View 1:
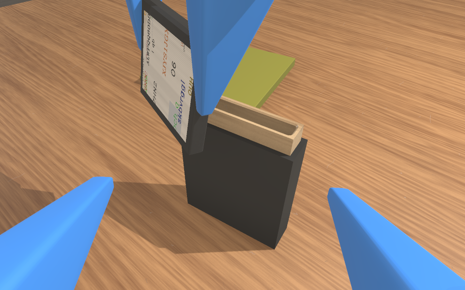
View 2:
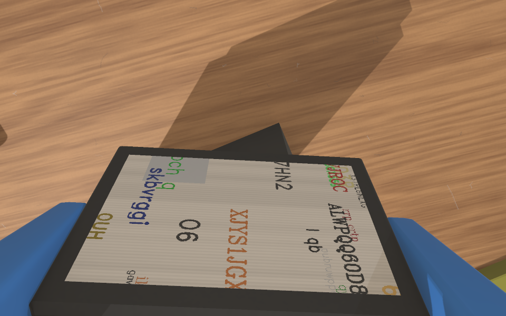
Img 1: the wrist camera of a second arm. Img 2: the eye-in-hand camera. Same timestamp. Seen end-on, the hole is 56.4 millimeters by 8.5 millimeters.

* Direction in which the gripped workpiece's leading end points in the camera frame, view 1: [-0.18, 0.79, 0.58]

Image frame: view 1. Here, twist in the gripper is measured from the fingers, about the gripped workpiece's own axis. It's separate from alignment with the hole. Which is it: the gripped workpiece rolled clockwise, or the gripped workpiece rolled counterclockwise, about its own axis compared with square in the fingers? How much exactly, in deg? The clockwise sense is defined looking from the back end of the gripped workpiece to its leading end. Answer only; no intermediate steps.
0.0°
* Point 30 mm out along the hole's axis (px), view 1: (244, 53)
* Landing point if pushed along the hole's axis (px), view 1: (168, 121)

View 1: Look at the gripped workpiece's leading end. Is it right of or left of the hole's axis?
Left

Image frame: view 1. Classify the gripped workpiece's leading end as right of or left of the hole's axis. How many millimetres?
35 mm left

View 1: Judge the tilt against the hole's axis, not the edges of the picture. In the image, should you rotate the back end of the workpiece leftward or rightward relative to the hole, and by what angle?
Leftward, 9.5°

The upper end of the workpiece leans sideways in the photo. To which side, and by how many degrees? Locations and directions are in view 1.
Right, 9.5°

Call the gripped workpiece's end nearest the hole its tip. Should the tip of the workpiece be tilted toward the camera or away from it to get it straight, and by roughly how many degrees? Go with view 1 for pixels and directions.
Away from the camera, 4.6°

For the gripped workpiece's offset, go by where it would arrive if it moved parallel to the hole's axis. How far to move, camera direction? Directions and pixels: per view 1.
7 mm away from the camera.

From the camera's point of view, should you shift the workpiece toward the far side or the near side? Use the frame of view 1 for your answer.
The far side
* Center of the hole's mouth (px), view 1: (241, 110)
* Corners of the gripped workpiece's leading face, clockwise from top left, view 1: (142, 94), (151, 93), (199, 152), (189, 155)
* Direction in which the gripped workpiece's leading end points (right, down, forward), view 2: [0.00, -0.49, 0.87]
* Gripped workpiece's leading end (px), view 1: (168, 120)
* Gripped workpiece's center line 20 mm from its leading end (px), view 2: (238, 215)
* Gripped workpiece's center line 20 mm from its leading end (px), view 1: (171, 81)

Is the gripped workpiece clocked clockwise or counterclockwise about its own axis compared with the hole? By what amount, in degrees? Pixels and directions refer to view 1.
26.2° clockwise
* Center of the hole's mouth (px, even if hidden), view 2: (195, 286)
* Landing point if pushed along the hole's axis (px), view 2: (240, 161)
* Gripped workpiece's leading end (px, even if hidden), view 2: (240, 162)

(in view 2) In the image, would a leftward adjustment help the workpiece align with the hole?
Yes

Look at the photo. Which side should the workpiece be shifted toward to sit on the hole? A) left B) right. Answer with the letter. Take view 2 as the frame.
A
